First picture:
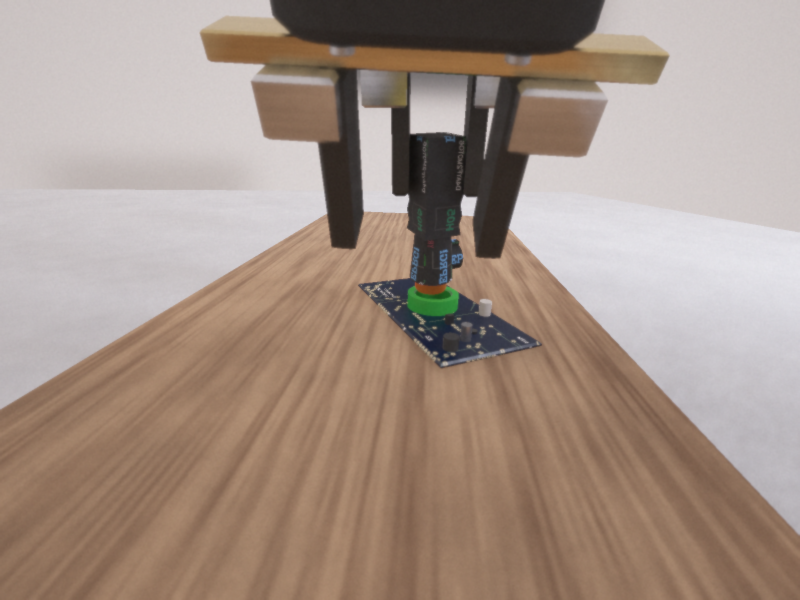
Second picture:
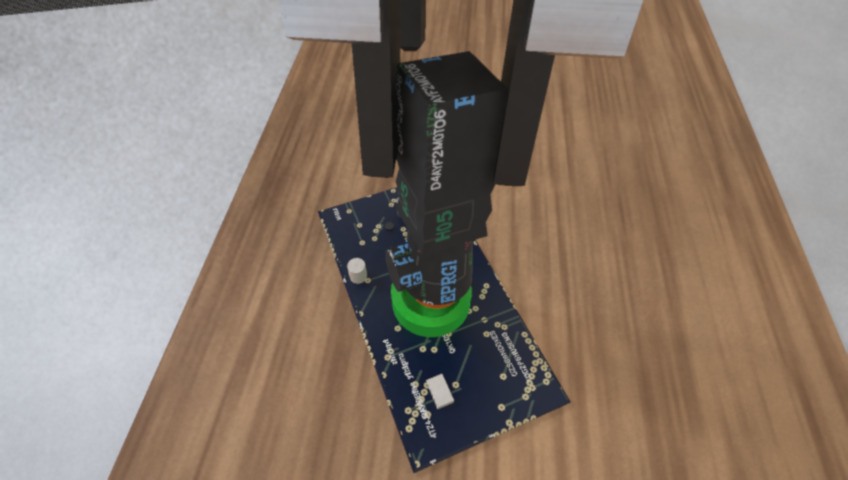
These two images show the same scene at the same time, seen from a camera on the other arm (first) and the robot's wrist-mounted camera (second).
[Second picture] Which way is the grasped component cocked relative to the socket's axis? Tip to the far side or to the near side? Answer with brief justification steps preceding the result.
If it were straight, the grasped component would be seen about 30° from end-on
It's seen about 38° from end-on
Its upper end leans 38 - 30 = 8° to the far side, so its tip points to the near side
Final answer: near side
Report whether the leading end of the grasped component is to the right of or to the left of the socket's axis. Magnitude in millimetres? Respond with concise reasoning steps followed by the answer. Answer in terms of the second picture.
Tip at (435, 288), socket at (431, 290)
Gap along the axis ≈ 2.5 mm
Pushed straight in, it lands at (435, 292)
Its miss has a component of 4.5 px right
Scale that way ≈ 3.02 px/mm
Offset = 4.5 / 3.02 = 1.5 mm
Final answer: 1.5 mm right
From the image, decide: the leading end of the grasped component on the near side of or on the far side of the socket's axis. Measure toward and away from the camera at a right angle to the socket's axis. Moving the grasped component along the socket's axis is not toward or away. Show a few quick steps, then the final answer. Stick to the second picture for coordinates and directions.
The second picture: tip at (435, 288), socket at (431, 290)
The first picture: tip at (430, 287), socket at (433, 292)
Let g be the gap along the axis, d the offset away from the second picture's camera, and s the offset to the right in the second picture
s ≈ 1.5 mm
In the second picture it looks 0.5 mm out along the axis: 0.5 g + 0.87 d - 0.01 s = 0.5
In the first picture it looks 2.7 mm out along the axis: 0.94 g - 0.34 d - 0.03 s = 2.7
Solving: g = 2.6 mm, d = -0.9 mm
Final answer: near side
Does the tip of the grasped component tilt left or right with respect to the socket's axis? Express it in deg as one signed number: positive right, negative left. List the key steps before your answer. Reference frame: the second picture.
Tip at (435, 288)
50 mm back along its center line: (444, 166)
If it were straight, that would be at (439, 185)
The difference has a component of 5.4 px right
At about 4.06 px/mm, that's 5.4 / 4.06 = 1.3 mm
Its upper end leans asin(1.3 / 50) = 1° that way, so its tip points left
Final answer: -1
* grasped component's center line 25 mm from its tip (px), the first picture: (432, 242)
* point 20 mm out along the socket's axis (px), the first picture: (435, 255)
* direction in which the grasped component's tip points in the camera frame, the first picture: [0.00, 0.87, 0.49]
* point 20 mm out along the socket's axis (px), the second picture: (431, 256)
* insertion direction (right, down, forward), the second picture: [0.01, 0.58, 0.81]
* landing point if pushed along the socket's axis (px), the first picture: (430, 291)
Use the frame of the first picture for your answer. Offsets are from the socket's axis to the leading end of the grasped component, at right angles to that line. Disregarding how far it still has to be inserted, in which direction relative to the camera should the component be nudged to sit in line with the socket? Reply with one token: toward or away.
toward
